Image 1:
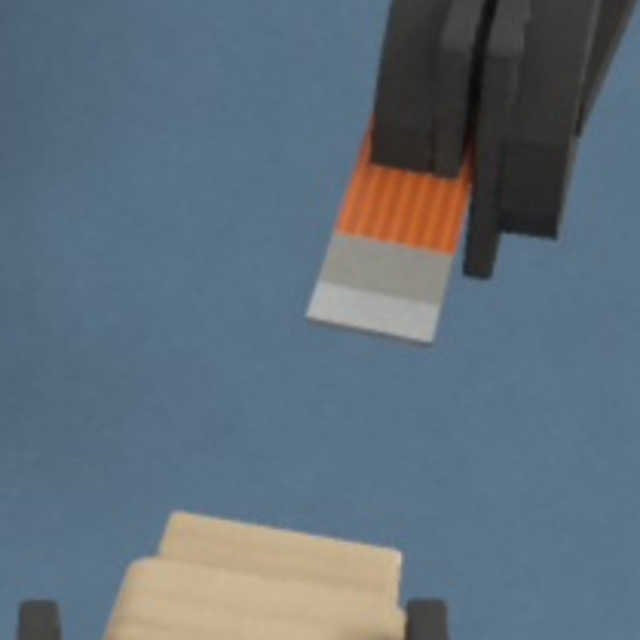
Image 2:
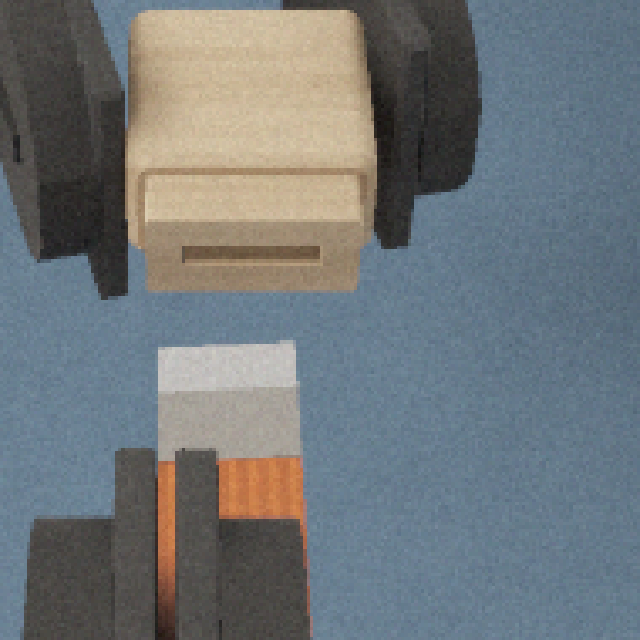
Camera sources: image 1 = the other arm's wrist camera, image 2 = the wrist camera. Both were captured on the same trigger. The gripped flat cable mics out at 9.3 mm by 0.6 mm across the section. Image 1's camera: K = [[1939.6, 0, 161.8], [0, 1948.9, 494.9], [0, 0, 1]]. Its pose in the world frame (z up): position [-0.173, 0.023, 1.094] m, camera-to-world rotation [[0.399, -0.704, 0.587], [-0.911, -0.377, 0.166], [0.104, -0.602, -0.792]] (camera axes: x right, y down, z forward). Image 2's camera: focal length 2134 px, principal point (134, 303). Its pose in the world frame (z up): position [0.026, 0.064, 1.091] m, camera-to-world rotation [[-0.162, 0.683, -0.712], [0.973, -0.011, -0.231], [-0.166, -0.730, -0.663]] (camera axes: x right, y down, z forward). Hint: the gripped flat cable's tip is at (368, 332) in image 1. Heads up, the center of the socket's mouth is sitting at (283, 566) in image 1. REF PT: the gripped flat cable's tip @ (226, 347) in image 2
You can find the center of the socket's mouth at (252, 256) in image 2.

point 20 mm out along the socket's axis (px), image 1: (339, 374)
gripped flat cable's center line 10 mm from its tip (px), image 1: (392, 245)
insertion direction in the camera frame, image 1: [-0.26, 0.71, -0.65]
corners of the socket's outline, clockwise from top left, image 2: (185, 249), (320, 249), (319, 263), (185, 263)
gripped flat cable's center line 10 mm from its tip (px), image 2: (229, 461)
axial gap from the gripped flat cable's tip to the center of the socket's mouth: 17 mm
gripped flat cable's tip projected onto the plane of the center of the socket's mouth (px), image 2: (222, 180)
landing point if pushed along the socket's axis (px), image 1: (321, 496)

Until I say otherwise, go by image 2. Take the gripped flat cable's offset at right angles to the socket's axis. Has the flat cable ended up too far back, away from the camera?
No

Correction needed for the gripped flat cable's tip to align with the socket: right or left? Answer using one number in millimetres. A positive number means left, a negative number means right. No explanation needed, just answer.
-2

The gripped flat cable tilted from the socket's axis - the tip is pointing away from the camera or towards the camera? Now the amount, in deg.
0.0 deg

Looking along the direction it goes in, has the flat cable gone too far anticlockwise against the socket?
Yes

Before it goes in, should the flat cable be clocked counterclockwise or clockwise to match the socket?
clockwise

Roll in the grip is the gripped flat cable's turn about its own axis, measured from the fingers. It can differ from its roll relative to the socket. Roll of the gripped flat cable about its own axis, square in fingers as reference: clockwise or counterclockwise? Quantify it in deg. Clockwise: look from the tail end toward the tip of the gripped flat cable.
3.8 deg counterclockwise

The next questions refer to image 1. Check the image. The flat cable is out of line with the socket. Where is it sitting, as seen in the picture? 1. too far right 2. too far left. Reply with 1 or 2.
1
